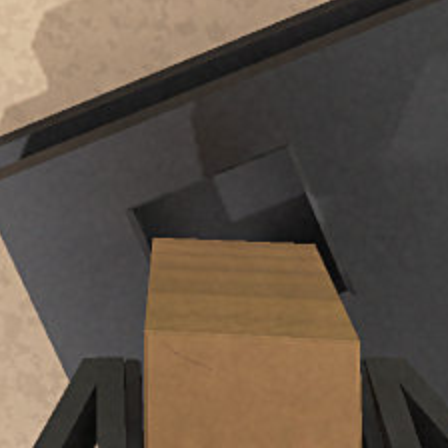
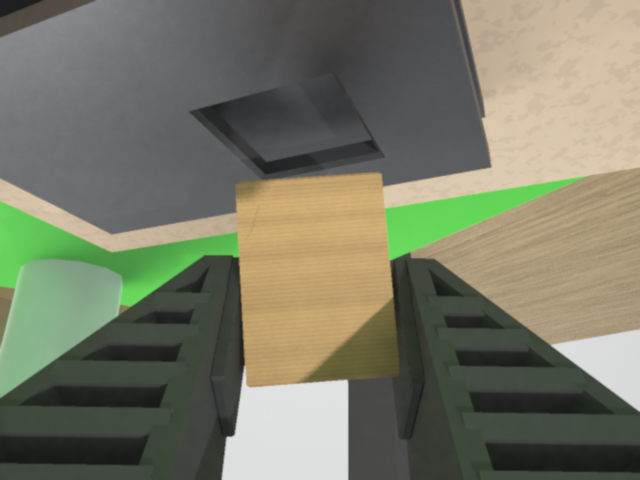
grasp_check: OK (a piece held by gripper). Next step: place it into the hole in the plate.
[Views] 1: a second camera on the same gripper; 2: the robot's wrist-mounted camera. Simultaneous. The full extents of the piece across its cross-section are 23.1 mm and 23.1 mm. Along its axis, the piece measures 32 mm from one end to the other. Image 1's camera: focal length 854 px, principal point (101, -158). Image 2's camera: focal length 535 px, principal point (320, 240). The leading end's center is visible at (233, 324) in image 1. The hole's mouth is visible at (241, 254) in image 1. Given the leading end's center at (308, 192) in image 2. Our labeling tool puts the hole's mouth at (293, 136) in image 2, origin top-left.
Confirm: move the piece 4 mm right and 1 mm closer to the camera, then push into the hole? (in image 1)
Not yet. Tilt the piece's tail end 15° farther from the camera, pivoting on its leading end. Turn it 23° counterclockwise, as seen from its tail end. Then make that move, and slide it straight in.

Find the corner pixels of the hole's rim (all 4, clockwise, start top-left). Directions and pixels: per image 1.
(132, 212), (288, 150), (349, 294), (196, 355)

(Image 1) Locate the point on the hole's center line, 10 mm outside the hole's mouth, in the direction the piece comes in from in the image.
(252, 294)

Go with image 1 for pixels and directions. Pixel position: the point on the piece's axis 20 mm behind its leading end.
(244, 396)

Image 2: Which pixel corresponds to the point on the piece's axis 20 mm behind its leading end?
(317, 305)

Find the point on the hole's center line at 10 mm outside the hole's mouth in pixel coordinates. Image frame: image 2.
(291, 182)

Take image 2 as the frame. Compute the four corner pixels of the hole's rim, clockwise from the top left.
(196, 113), (331, 77), (379, 156), (265, 178)

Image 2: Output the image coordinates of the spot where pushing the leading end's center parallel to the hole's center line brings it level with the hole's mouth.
(310, 129)

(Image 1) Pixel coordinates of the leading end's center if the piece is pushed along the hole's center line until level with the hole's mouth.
(220, 267)

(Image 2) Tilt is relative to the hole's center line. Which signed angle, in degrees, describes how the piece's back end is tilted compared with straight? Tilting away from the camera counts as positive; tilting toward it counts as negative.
+14°

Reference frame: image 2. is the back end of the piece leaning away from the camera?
yes
